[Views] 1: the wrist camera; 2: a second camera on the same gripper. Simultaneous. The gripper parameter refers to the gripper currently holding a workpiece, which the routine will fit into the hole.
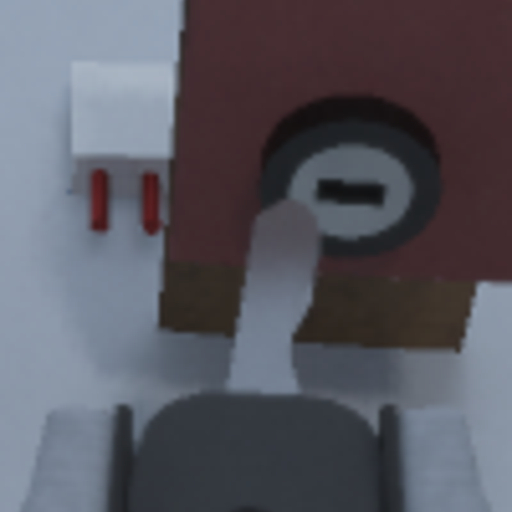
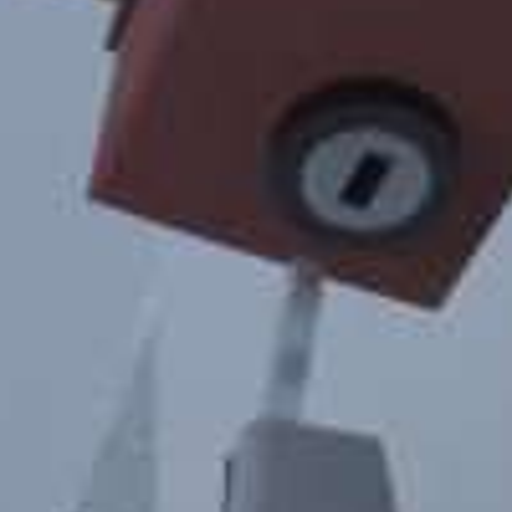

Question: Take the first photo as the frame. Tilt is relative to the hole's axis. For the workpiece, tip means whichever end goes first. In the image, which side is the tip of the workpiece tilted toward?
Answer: Right
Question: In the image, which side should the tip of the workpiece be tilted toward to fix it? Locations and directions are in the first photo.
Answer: Left
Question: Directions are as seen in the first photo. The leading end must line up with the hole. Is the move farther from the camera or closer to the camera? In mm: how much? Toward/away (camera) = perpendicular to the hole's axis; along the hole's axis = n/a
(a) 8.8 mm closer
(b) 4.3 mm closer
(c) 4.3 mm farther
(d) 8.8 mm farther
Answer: c
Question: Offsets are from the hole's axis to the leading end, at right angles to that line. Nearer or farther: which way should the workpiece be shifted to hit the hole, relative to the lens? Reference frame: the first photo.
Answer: Farther
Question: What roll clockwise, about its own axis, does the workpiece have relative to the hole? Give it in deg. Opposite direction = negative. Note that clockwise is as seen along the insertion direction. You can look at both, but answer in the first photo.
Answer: -5.1
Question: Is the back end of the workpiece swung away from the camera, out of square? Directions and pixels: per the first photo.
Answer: No
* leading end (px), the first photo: x=292, y=211
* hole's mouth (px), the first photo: x=350, y=192
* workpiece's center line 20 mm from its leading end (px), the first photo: x=275, y=342
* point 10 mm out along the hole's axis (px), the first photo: x=352, y=256
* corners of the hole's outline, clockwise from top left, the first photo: x=317, y=178, x=387, y=183, x=383, y=206, x=314, y=201
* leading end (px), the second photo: x=305, y=267
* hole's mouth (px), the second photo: x=365, y=181
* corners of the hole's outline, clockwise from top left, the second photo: x=365, y=149, x=395, y=159, x=365, y=211, x=335, y=201
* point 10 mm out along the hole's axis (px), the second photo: x=366, y=247
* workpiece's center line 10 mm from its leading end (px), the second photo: x=293, y=341
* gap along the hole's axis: 7.9 mm
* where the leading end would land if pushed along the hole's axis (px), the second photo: x=307, y=215
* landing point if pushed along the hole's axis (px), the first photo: x=293, y=162
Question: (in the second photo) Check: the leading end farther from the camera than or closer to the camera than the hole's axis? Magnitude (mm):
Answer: 4.5 mm farther
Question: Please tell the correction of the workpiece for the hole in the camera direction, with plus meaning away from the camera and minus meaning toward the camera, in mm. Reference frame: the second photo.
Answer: -4.5 mm
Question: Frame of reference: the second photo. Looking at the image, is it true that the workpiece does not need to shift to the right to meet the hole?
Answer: No
